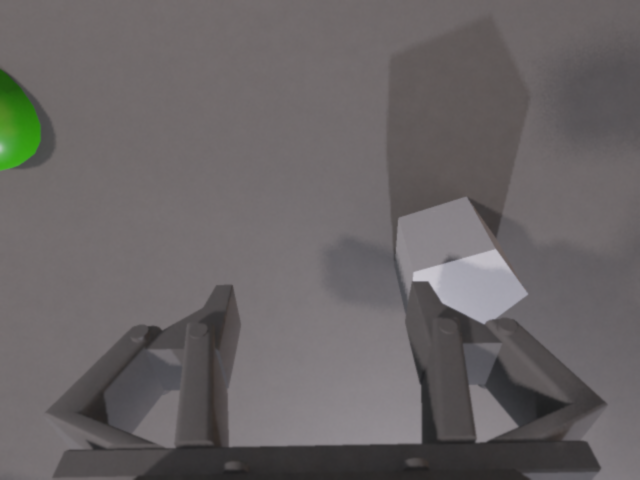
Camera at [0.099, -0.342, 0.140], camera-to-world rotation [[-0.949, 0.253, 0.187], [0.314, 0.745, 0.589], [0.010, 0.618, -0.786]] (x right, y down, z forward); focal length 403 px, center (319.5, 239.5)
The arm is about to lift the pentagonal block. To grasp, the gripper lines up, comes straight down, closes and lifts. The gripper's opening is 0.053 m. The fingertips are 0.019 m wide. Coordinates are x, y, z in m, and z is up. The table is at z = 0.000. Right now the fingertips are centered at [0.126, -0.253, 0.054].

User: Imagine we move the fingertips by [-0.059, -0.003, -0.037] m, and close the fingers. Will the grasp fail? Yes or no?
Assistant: Yes

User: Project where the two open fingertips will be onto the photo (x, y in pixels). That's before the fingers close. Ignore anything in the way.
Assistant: [401, 184] and [552, 181]

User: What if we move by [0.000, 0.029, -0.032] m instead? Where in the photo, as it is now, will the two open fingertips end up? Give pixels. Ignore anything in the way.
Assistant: [279, 293] and [406, 291]
